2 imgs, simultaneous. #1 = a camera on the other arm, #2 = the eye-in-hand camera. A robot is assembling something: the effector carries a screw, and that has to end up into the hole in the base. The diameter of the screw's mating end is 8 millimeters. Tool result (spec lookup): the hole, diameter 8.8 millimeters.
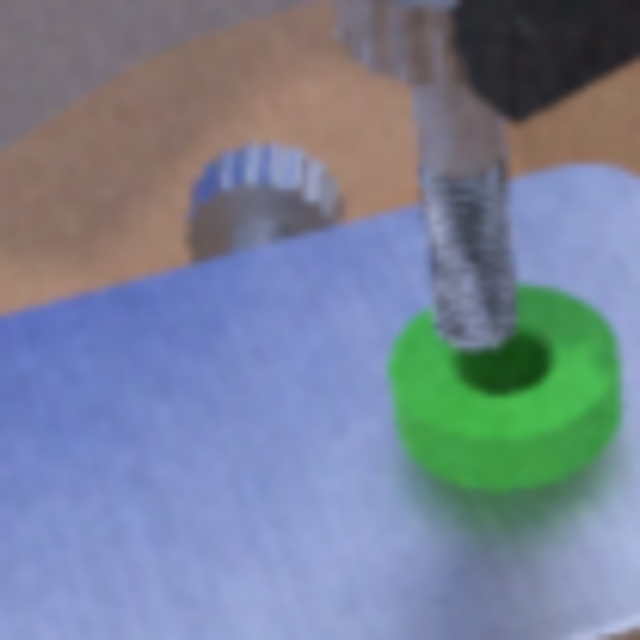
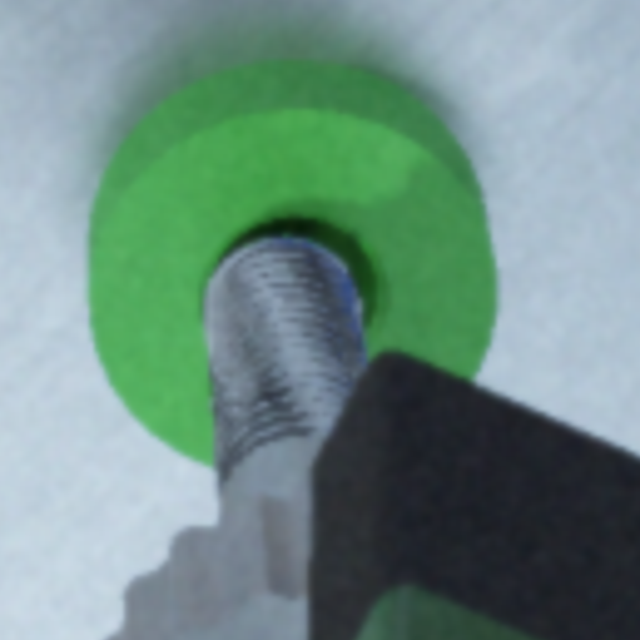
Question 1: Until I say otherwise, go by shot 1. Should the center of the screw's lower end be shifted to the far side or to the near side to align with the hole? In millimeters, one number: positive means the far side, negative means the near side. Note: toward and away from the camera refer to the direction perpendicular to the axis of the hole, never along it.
-0.4
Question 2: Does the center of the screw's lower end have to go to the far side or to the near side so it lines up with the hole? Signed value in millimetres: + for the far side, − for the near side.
-0.4
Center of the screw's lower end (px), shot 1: [476, 322]
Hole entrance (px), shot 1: [503, 358]
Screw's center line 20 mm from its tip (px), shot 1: [462, 151]
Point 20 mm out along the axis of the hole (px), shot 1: [486, 191]
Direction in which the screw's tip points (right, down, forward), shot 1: [0.05, 0.79, 0.61]
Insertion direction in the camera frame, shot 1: [0.07, 0.79, 0.61]
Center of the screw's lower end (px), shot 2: [281, 303]
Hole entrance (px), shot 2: [294, 298]
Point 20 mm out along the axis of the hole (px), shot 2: [313, 492]
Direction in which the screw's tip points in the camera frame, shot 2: [-0.07, -0.32, 0.95]
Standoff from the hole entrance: 4.5 mm
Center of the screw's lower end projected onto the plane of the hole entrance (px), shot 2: [278, 263]
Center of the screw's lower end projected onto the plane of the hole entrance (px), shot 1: [480, 358]
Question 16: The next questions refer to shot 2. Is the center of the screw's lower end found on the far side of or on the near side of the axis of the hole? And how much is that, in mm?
2.1 mm to the near side
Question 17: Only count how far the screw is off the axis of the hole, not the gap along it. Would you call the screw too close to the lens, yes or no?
Yes
